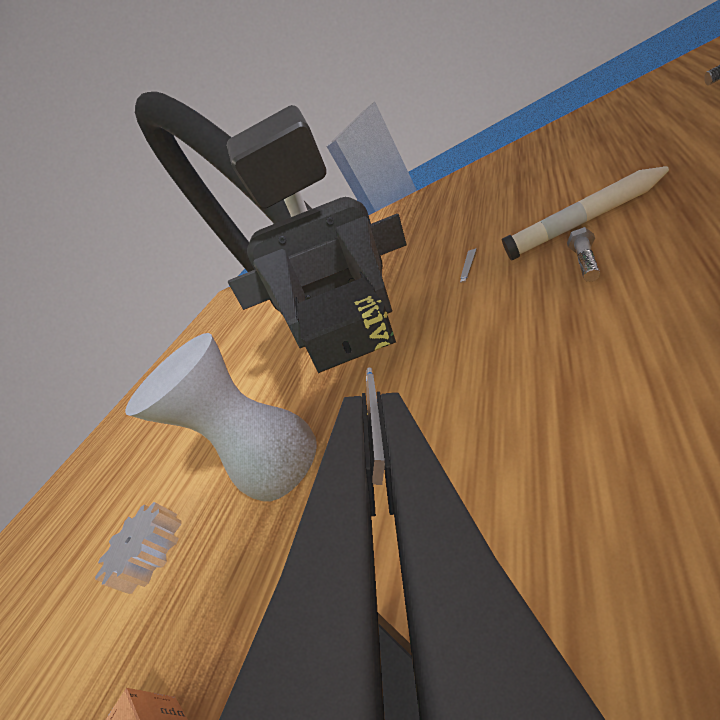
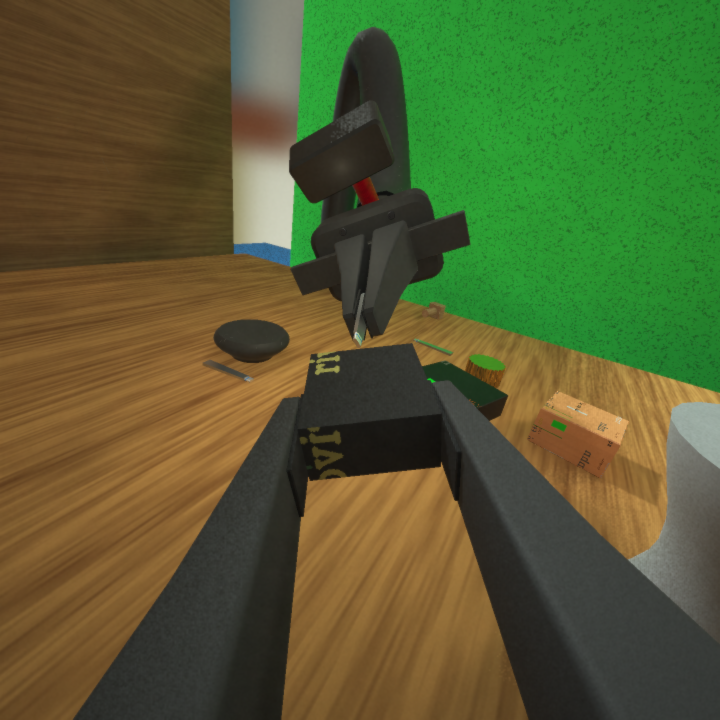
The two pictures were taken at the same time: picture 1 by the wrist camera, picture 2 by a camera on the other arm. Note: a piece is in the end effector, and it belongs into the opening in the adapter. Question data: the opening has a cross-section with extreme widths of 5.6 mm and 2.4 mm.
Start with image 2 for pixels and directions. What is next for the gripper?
Swing the piece's back end 9° left and 5° away from the camera, pivoting on its leading end. Twist it 23° counterclockwise, as seen from its back end. Shift the piece 3.8 mm right. Then guide it straight in.
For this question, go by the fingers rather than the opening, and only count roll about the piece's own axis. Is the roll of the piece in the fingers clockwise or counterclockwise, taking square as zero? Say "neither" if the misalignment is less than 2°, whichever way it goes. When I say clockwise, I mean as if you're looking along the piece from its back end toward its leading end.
clockwise
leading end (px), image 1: (369, 373)
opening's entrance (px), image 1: (347, 347)
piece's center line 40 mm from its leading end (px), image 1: (377, 463)
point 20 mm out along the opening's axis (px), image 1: (357, 374)
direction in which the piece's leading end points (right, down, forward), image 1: [-0.02, -0.46, 0.89]
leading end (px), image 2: (356, 343)
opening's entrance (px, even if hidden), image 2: (370, 372)
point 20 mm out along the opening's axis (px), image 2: (366, 346)
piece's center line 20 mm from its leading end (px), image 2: (361, 320)
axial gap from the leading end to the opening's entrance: 23.0 mm
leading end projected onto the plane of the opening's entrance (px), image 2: (359, 372)
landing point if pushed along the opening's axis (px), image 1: (355, 342)
